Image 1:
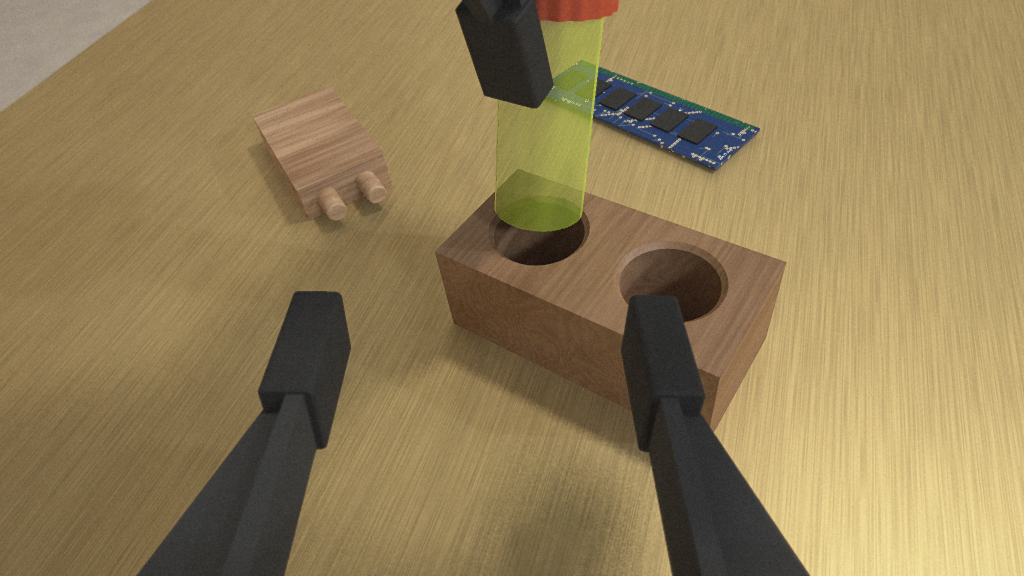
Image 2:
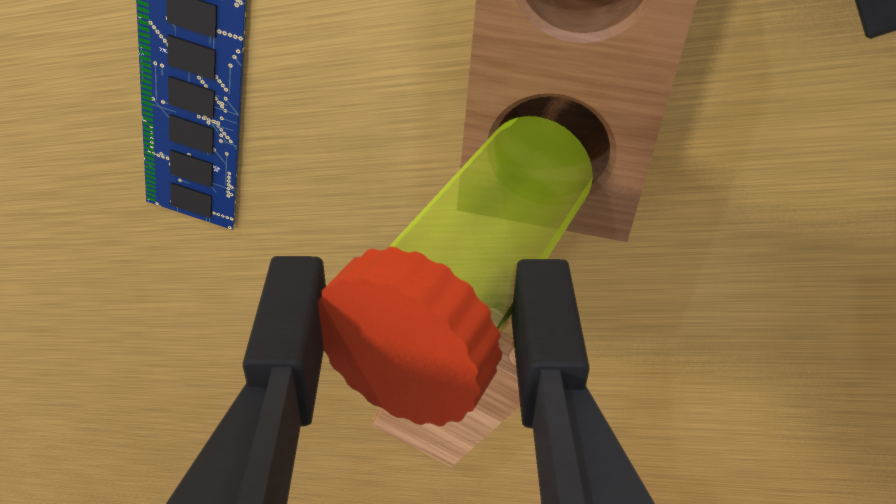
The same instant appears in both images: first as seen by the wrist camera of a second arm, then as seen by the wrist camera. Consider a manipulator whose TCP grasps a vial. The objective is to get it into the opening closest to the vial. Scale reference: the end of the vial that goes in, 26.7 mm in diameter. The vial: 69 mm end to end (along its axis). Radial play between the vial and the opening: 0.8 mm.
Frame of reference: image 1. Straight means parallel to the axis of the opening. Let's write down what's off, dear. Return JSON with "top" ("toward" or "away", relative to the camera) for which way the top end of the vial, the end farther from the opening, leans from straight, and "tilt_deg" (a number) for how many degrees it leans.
{"top": "away", "tilt_deg": 12}

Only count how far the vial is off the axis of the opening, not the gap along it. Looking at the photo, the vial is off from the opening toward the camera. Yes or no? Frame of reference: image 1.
No

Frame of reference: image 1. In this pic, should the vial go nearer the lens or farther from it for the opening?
Nearer

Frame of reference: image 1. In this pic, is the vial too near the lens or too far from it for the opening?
Too far

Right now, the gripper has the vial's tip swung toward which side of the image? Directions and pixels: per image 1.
Left
